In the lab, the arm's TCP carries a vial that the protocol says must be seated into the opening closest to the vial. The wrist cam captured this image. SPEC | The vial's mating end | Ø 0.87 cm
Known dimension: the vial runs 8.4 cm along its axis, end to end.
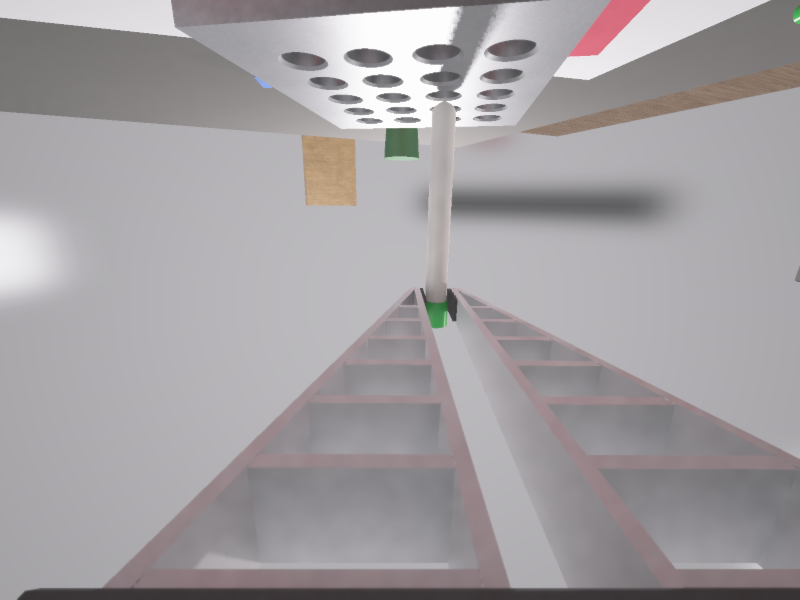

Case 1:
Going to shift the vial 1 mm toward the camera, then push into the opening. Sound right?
Not yet. That move goes the wrong way. Shift the vial 1 mm away from the camera. Then guide it straight in.
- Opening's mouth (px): (443,96)
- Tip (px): (444,102)
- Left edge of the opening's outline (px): (427,96)
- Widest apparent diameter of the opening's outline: 32 px
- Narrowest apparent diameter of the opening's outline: 9 px
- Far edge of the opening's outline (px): (443,100)
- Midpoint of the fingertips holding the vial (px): (434,297)
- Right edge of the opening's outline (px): (459,96)
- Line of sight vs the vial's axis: 76 deg
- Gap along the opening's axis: 2 mm
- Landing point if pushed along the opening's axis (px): (444,95)
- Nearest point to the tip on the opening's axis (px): (443,103)
